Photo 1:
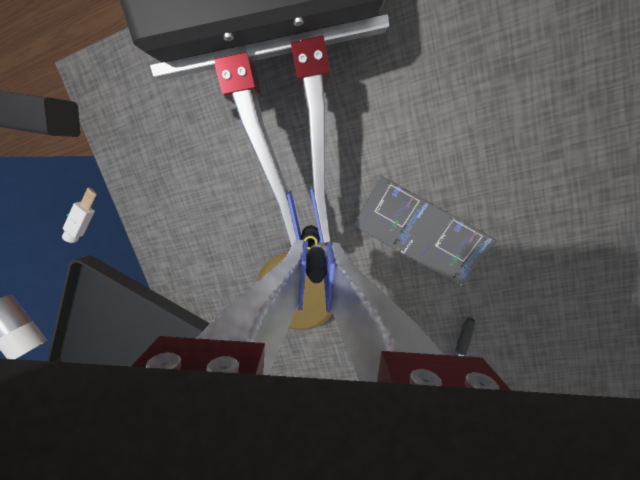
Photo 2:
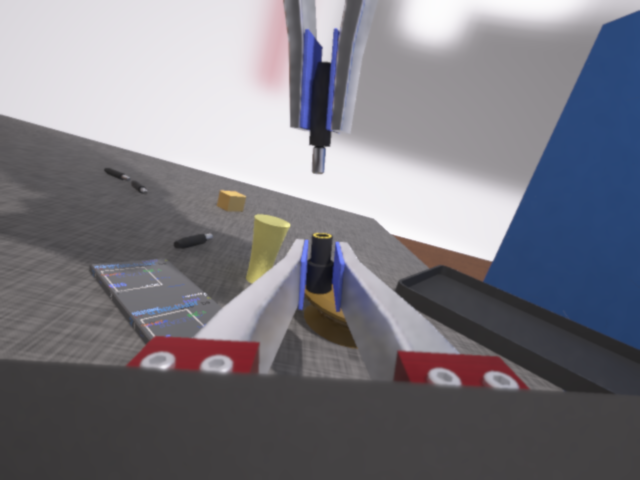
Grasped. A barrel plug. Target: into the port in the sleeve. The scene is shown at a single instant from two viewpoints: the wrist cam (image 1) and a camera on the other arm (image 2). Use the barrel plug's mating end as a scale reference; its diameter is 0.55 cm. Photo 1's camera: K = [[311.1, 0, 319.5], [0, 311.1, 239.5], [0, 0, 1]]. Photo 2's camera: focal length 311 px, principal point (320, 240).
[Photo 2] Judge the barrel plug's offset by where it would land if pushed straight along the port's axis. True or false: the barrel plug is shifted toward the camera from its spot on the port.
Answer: True
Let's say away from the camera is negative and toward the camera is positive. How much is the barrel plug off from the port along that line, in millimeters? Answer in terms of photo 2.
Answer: +2.1 mm
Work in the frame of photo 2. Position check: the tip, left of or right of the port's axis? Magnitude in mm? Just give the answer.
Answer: Left, 3.8 mm
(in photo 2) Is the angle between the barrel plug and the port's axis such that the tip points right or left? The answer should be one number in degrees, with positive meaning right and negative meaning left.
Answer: 0
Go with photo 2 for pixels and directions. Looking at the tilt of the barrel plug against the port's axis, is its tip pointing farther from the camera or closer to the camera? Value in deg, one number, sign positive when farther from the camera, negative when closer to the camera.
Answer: 0
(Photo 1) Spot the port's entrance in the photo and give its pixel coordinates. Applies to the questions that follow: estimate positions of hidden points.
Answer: (310, 242)
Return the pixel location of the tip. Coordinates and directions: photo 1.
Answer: (316, 249)
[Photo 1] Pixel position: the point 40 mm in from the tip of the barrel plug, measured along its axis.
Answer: (316, 275)
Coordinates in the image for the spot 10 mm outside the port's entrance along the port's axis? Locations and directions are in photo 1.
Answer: (310, 246)
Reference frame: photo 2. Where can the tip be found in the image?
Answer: (317, 174)
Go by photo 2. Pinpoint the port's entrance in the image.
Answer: (322, 235)
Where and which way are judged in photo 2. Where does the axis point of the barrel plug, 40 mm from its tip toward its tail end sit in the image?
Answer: (325, 65)
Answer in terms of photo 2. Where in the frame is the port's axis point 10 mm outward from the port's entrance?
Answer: (324, 213)
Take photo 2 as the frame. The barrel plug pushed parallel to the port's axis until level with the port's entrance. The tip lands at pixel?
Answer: (313, 236)
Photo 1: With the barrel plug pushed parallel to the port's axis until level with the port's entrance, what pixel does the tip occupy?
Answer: (316, 238)
